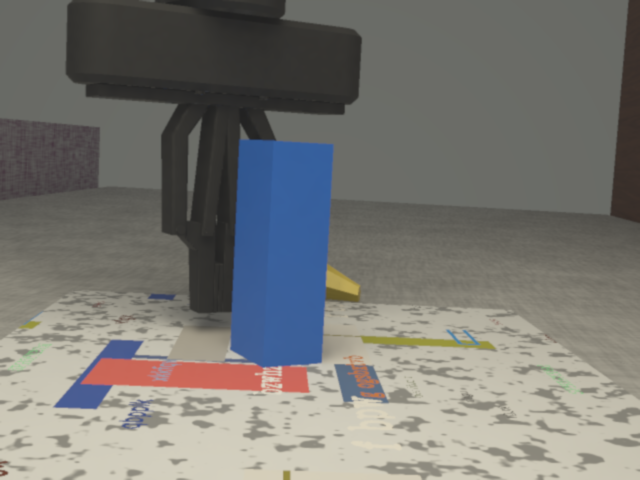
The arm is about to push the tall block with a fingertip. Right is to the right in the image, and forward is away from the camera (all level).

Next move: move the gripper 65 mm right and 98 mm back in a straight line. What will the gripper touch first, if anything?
The tall block
